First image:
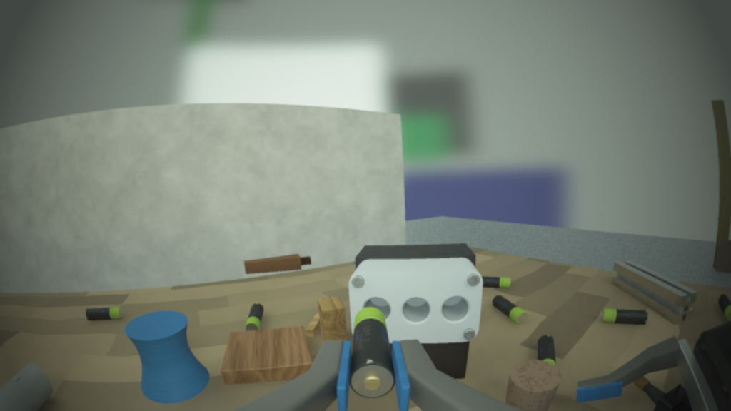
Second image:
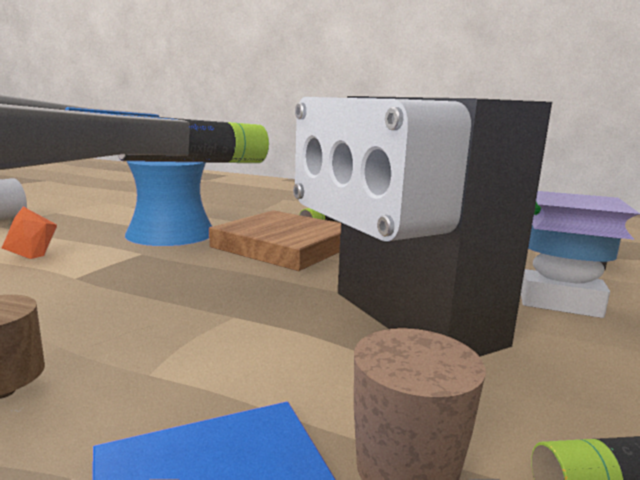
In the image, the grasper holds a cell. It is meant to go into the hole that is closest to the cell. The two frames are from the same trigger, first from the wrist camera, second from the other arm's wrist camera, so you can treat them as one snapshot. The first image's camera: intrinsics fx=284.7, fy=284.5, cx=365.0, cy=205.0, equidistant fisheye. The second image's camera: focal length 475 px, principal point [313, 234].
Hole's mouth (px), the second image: [312, 156]
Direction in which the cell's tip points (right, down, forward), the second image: [0.78, -0.08, 0.62]
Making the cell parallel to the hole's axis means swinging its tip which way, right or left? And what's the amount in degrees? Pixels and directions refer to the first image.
Right, 8.0°
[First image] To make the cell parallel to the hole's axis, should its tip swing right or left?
Right
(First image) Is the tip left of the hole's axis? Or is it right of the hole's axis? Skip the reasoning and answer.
Left
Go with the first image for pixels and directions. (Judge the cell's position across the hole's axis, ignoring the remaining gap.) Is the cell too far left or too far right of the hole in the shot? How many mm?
Left, 2 mm
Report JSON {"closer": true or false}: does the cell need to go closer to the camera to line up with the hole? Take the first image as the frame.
{"closer": false}
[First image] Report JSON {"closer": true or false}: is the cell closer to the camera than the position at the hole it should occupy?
{"closer": true}
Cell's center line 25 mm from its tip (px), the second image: [196, 141]
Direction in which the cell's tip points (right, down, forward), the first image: [0.00, 0.00, 1.00]
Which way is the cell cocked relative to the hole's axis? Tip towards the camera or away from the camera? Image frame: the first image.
Away
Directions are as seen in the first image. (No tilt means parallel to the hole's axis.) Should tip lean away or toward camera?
toward
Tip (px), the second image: [259, 144]
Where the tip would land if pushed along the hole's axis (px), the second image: [312, 143]
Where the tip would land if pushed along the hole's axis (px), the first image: [376, 302]
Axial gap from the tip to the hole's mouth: 22 mm
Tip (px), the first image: [370, 320]
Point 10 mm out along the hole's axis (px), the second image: [289, 157]
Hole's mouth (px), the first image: [376, 310]
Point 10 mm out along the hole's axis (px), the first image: [374, 318]
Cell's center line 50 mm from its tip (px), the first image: [372, 381]
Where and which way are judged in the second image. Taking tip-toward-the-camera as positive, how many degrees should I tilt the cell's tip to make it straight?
10.0 degrees
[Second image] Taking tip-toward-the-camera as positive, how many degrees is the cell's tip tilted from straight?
-10.0 degrees
